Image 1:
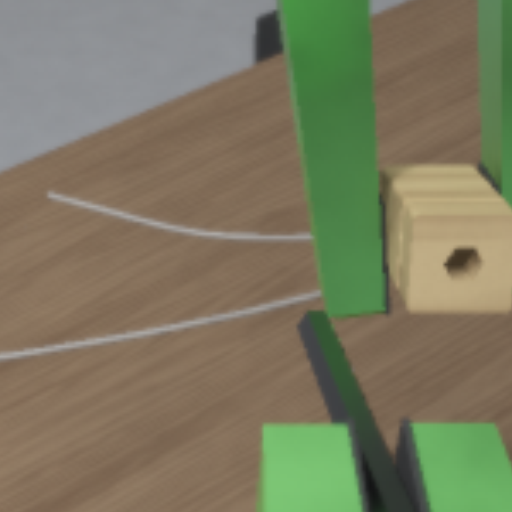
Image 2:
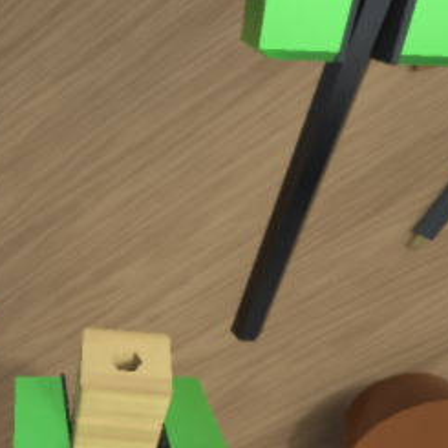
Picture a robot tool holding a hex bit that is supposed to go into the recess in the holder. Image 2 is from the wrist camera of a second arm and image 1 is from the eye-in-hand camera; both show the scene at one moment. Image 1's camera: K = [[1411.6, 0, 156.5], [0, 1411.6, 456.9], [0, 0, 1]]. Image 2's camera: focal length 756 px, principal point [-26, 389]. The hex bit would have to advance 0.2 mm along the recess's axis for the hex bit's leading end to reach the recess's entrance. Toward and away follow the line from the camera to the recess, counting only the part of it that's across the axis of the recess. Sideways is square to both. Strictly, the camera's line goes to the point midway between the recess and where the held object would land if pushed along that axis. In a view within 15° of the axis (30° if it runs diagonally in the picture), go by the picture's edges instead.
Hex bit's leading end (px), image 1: [314, 325]
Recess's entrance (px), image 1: [463, 264]
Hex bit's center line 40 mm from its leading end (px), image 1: [372, 467]
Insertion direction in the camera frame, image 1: [-0.01, -0.42, 0.91]
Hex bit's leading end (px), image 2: [245, 332]
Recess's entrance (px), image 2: [126, 360]
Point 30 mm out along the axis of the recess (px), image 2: [168, 161]
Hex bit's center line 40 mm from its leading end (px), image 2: [353, 45]
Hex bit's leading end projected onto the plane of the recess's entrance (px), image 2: [244, 333]
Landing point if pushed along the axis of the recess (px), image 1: [314, 325]
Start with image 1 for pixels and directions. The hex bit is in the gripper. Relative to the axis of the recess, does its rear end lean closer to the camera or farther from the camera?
Closer
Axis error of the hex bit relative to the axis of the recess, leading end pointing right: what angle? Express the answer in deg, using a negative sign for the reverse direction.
-1
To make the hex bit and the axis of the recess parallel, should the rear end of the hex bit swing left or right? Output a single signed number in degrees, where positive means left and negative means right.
1
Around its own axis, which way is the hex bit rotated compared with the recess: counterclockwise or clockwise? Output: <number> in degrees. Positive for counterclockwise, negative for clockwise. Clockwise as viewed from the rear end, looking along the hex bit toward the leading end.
0
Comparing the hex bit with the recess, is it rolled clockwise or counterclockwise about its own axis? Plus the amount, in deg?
0 degrees
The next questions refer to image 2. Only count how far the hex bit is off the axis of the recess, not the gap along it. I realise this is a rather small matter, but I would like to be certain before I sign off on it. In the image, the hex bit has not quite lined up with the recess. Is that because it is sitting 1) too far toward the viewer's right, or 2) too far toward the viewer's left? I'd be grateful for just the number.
1
